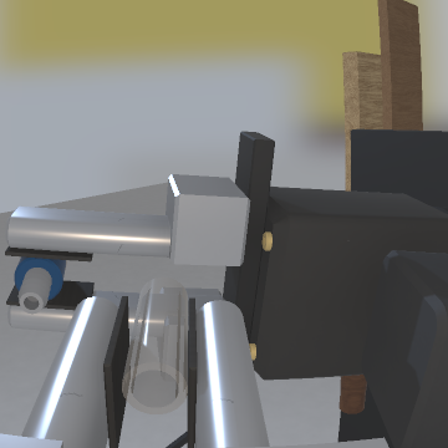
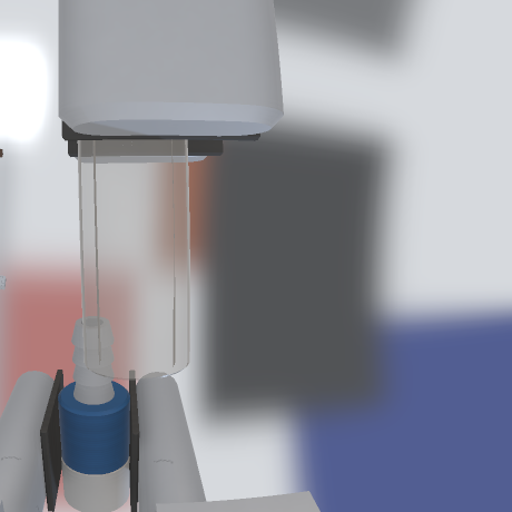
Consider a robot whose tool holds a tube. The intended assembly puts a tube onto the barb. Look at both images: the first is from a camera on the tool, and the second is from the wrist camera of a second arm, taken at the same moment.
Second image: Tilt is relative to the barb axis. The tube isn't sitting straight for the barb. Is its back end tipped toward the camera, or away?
Away

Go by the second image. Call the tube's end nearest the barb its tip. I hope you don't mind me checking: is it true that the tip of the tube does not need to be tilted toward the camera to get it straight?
Yes

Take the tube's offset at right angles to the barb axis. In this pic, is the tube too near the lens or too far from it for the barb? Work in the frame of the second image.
Too near

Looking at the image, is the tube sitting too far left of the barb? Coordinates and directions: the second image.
No
